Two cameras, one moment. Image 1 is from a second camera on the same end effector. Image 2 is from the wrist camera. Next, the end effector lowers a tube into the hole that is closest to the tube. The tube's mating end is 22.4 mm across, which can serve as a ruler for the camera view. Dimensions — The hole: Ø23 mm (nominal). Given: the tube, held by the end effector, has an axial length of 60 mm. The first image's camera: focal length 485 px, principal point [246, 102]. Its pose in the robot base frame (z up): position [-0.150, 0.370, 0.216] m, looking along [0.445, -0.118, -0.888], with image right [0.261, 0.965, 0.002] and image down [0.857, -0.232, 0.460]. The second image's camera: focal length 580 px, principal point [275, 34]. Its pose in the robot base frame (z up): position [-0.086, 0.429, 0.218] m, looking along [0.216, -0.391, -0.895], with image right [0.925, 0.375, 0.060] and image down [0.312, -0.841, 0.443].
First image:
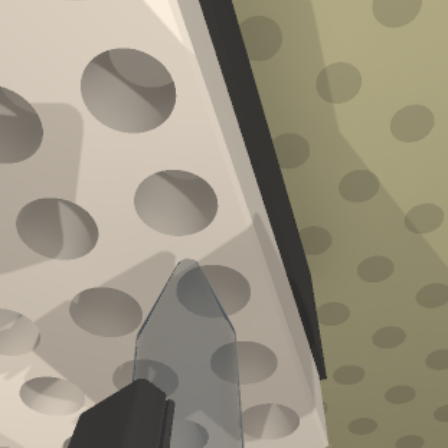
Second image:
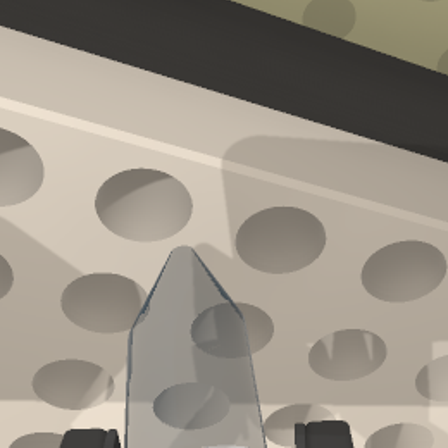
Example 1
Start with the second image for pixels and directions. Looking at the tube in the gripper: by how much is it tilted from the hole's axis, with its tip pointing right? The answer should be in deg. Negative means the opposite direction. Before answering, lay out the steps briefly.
Tip at [182, 255]
30 mm back along its center line: [191, 386]
If it were straight, that would be at [168, 389]
The difference has a component of 22.7 px right
At about 5.73 px/mm, that's 22.7 / 5.73 = 4.0 mm
Its rear end leans asin(4.0 / 30) = 8° that way, so its tip points left
=> -8
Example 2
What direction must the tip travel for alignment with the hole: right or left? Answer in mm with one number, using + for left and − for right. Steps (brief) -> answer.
Tip at [182, 255], hole at [144, 206]
Gap along the axis ≈ 13.1 mm
Pushed straight in, it lands at [186, 212]
Its miss has a component of 43.2 px right
Scale that way ≈ 4.21 px/mm
Offset = 43.2 / 4.21 = 10.3 mm
=> 10.3
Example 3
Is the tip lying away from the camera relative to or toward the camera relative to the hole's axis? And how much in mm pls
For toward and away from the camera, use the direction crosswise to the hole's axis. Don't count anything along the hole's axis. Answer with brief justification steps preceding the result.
The second image: tip at [182, 255], hole at [144, 206]
The first image: tip at [187, 265], hole at [176, 204]
Let g be the gap along the axis, d the offset away from the second image's camera, and s the offset to the right in the second image
s ≈ 10.3 mm
In the second image it looks 8.9 mm out along the axis: 0.69 g + 0.73 d - 0.04 s = 8.9
In the first image it looks 6.0 mm across the axis (right is positive): -0.78 d + 0.62 s = 6.0
Solving: g = 13.0 mm, d = 0.5 mm
=> 0.5 mm away
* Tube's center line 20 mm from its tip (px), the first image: [186, 339]
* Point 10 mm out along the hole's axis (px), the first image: [171, 229]
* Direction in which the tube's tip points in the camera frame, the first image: [-0.09, -0.55, 0.83]
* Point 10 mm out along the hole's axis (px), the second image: [137, 238]
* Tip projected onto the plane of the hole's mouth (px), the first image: [192, 230]
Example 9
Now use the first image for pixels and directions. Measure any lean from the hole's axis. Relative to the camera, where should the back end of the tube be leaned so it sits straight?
Toward the camera
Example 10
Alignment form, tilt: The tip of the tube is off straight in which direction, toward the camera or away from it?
The tip is off straight by 5° toward the camera.
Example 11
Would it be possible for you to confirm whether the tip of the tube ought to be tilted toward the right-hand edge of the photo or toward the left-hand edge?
It ought to be tilted toward the right-hand edge.
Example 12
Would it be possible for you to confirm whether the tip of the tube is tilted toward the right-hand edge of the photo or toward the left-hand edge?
It is tilted toward the left-hand edge.
